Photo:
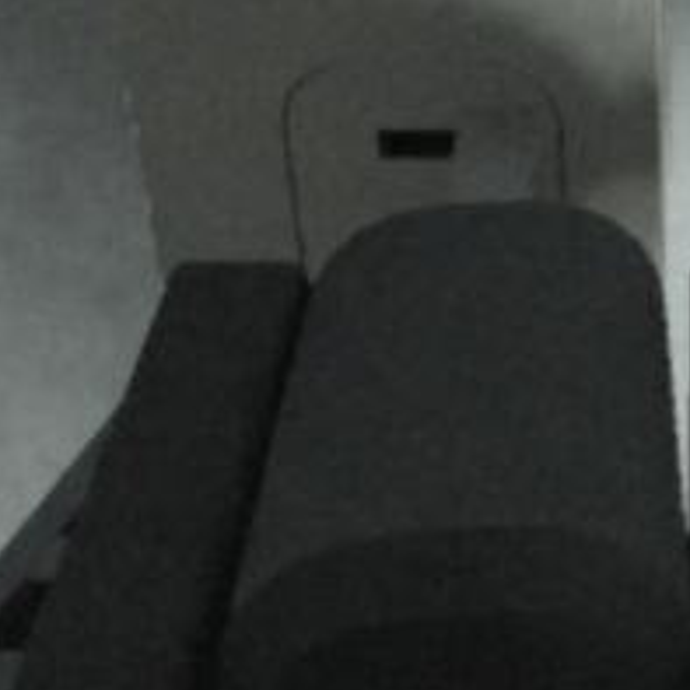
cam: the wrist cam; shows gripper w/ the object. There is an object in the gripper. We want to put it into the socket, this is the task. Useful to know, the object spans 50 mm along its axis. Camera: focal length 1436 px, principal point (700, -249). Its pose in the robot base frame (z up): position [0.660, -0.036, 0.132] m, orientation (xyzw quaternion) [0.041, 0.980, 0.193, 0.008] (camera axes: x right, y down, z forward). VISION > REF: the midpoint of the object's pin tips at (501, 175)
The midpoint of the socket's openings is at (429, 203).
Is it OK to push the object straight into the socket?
No. Swing the object's tail end 4 deg left and 4 deg away from the camera, pivoting on its tip. Move the object 5.6 mm left and 5.1 mm away from the camera. Then guide it straight in.
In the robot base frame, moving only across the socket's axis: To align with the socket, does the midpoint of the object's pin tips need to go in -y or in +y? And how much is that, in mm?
+y, 3.1 mm
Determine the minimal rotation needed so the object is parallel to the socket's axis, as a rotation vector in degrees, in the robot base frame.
[-3, 5, 0]
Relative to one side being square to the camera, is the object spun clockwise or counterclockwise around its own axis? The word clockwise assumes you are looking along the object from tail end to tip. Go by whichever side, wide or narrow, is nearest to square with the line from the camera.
counterclockwise
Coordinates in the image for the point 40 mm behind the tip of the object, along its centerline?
(471, 571)
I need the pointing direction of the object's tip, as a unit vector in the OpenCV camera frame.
[-0.09, -0.33, 0.94]
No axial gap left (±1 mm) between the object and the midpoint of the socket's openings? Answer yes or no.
yes
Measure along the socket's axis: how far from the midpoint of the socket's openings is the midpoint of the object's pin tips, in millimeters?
0.8 mm
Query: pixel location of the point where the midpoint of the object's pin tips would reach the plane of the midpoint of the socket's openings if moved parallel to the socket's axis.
(502, 169)
